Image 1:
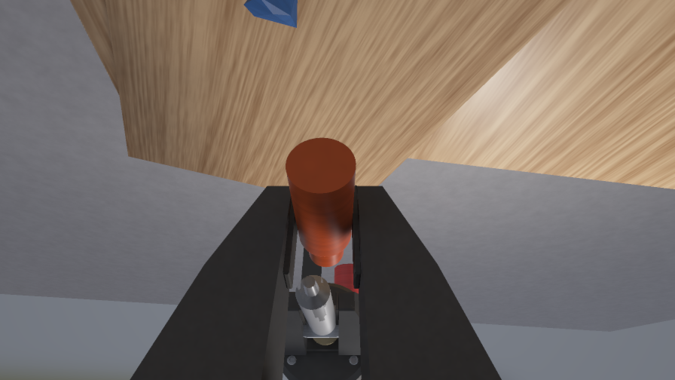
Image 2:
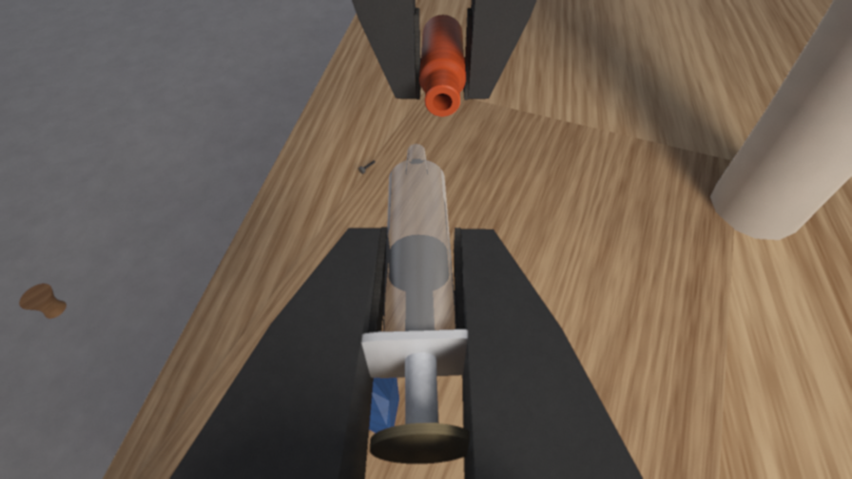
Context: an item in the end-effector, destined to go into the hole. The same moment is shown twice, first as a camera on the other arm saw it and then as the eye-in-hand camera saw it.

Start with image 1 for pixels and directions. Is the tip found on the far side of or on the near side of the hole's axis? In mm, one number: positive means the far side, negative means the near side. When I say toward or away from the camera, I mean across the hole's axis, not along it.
0.0
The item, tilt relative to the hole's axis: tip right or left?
Left
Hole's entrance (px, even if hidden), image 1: (326, 251)
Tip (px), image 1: (309, 281)
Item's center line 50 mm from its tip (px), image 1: (321, 317)
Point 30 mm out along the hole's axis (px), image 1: (328, 284)
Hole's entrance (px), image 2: (442, 102)
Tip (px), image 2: (416, 150)
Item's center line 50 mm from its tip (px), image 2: (419, 318)
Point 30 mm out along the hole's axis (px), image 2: (442, 167)
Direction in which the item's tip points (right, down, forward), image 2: [-0.03, -0.76, 0.65]
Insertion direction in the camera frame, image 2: [0.02, -0.76, 0.65]
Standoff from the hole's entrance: 24.6 mm
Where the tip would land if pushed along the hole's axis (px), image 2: (419, 98)
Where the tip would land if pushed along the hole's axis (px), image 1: (303, 254)
